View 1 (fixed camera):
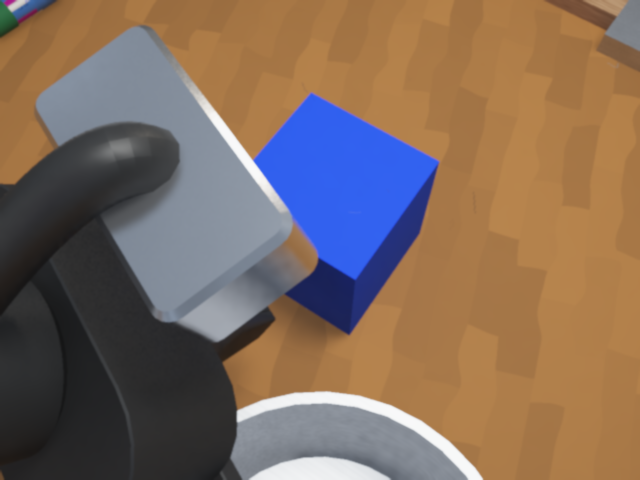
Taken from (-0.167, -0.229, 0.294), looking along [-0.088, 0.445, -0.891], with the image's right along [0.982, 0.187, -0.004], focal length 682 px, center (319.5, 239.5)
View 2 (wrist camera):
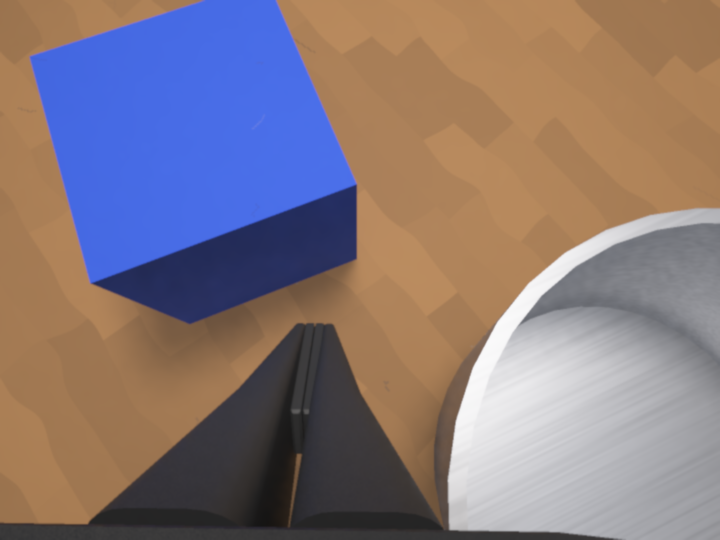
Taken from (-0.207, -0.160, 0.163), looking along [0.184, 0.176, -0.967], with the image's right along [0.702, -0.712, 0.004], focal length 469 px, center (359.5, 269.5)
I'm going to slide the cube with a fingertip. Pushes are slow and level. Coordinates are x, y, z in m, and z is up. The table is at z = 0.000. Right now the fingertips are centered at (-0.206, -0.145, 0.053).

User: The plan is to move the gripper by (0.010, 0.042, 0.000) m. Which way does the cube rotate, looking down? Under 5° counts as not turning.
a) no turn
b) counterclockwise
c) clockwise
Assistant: a

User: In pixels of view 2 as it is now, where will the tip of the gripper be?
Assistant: (227, 197)

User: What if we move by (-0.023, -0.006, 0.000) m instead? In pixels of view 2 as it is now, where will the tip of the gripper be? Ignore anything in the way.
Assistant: (259, 437)

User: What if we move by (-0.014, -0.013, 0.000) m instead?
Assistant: (312, 427)

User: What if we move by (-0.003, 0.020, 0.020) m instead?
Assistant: (226, 272)
